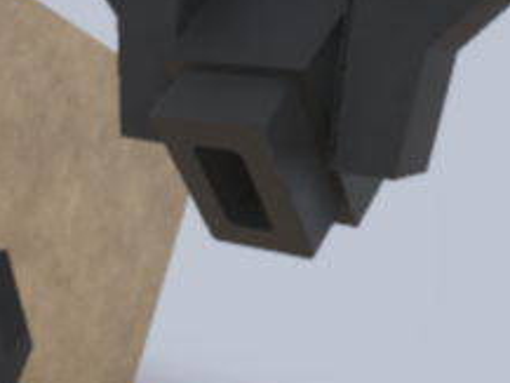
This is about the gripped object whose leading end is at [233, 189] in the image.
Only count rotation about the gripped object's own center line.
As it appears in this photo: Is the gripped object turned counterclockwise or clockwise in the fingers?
counterclockwise
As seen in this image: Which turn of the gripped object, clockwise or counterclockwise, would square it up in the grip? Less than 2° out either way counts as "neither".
clockwise
